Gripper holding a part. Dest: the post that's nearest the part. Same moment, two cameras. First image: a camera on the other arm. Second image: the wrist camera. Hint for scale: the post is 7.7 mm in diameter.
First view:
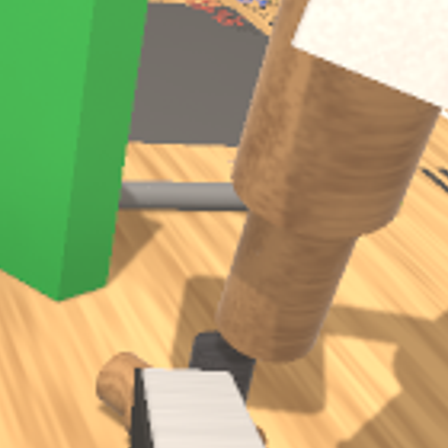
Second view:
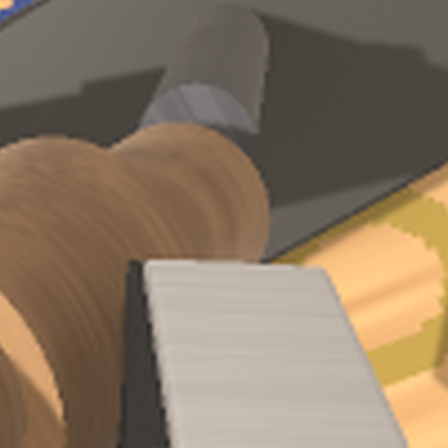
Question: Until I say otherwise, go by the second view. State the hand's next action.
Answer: Tilt the part's tail end 15 degrees right and 4 degrees up in the image, pivoting on its leading end. Move the part 0.6 mm right and 4.0 mm up in the image. Then push it straight on.
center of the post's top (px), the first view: (225, 346)
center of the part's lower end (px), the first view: (265, 327)
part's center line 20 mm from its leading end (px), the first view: (316, 186)
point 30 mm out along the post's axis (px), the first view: (279, 91)
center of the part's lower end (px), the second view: (182, 212)
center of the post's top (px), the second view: (195, 142)
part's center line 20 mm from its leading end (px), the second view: (75, 290)
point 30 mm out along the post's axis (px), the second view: (173, 215)
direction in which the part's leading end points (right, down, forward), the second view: [0.36, -0.32, 0.88]
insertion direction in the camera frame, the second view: [0.10, -0.26, 0.96]
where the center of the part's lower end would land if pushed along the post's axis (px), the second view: (185, 204)
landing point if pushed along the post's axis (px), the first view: (259, 354)
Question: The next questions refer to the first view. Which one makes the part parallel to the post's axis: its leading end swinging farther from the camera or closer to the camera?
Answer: closer
